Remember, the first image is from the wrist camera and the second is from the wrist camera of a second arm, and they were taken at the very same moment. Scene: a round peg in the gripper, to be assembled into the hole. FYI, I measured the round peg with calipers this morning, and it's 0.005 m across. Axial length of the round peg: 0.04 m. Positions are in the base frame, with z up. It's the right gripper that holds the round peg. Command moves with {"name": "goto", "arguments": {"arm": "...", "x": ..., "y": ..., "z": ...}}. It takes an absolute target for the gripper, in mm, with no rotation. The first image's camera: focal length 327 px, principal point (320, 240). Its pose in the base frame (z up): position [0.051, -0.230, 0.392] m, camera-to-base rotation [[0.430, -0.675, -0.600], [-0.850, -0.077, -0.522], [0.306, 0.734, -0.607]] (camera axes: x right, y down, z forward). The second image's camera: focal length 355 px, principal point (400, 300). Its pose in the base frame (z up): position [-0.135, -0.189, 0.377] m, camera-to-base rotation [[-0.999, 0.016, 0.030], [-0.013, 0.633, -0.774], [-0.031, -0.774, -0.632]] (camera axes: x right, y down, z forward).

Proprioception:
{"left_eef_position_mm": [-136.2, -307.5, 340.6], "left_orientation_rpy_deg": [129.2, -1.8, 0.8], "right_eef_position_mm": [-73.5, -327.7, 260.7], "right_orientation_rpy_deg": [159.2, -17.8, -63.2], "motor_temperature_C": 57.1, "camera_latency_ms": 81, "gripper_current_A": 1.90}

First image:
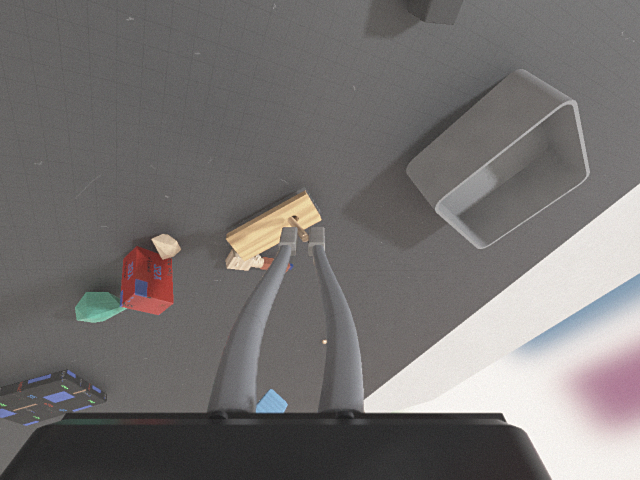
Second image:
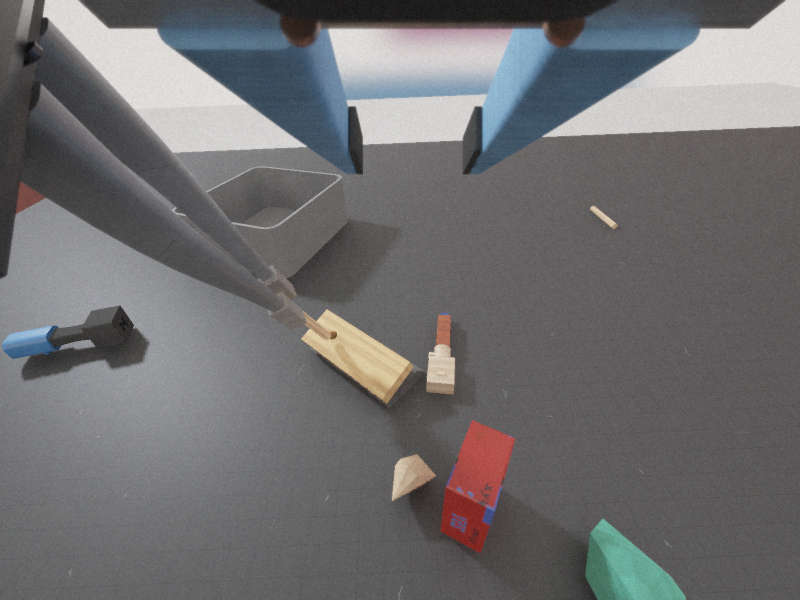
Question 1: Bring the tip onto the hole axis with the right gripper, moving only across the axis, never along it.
{"name": "goto", "arguments": {"arm": "right", "x": -73.8, "y": -330.9, "z": 261.8}}
